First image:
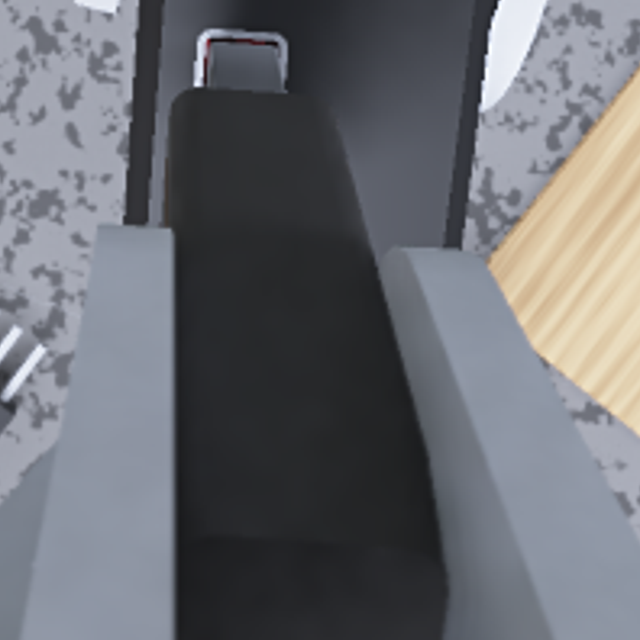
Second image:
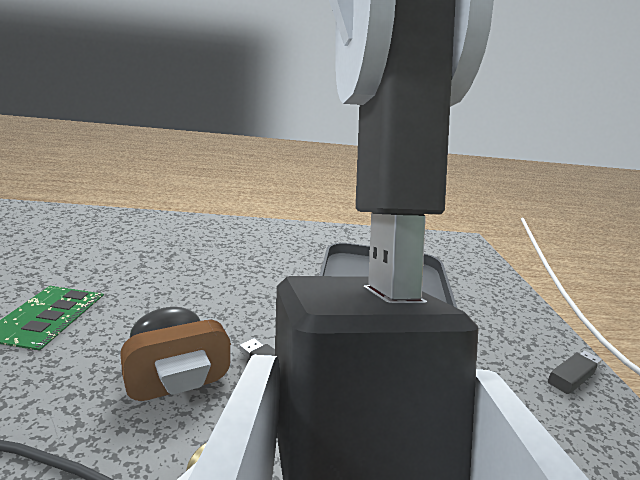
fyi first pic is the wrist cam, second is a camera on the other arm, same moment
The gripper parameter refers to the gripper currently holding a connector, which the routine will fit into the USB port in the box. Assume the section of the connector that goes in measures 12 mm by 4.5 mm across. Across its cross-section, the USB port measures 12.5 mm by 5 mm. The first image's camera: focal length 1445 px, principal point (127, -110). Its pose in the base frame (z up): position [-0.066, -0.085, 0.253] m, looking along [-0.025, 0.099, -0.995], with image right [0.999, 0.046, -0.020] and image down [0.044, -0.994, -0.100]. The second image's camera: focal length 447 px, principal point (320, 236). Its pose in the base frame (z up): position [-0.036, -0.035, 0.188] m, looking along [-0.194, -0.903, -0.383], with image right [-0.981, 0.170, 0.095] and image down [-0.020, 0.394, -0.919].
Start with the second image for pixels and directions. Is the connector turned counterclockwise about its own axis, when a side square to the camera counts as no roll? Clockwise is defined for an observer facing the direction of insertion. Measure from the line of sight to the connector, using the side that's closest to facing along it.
Yes

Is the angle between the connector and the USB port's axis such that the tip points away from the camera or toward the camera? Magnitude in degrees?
0°
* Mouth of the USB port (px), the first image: (235, 125)
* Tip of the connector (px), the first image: (236, 126)
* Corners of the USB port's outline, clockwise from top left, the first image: (206, 35), (281, 41), (264, 212), (192, 207)
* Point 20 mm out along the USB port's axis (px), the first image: (250, 270)
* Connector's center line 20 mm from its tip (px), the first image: (250, 272)
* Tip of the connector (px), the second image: (392, 292)
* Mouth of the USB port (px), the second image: (392, 293)
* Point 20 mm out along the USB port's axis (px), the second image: (398, 160)
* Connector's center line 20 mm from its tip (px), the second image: (398, 159)
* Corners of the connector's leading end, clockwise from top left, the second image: (367, 285), (394, 285), (422, 300), (391, 300)
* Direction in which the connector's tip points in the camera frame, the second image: [-0.03, 1.00, 0.06]
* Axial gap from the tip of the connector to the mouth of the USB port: 0 mm
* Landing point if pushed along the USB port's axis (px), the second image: (392, 293)
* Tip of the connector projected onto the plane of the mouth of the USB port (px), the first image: (236, 125)

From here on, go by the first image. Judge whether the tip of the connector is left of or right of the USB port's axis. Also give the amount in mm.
0 mm
